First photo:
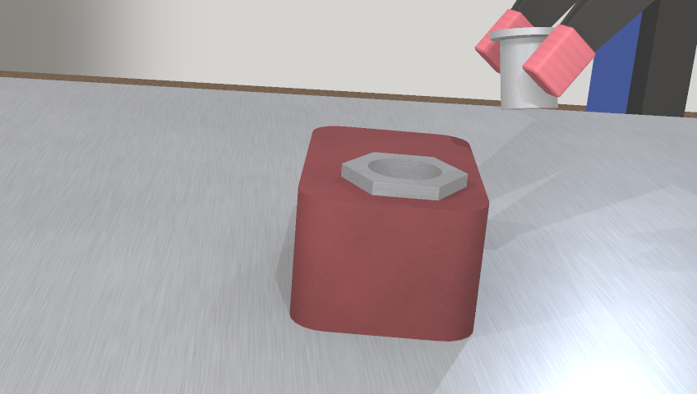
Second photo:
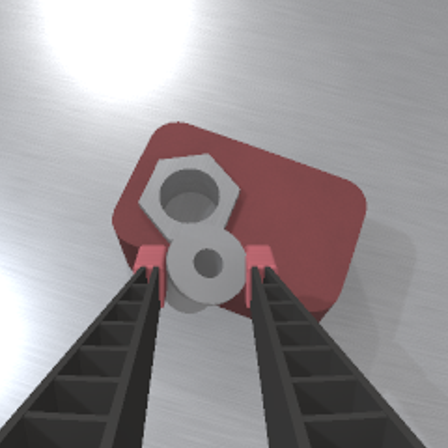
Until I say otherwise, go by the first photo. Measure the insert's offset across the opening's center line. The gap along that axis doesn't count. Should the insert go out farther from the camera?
No
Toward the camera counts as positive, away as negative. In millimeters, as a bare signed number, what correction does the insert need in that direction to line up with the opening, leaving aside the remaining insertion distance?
18
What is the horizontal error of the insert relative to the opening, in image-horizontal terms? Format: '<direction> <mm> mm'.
right 33 mm
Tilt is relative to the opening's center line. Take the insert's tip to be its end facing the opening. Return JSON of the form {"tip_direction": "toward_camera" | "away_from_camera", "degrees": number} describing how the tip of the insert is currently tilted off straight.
{"tip_direction": "toward_camera", "degrees": 13}
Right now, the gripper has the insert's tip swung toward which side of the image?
Right
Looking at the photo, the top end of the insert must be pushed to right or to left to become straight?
right
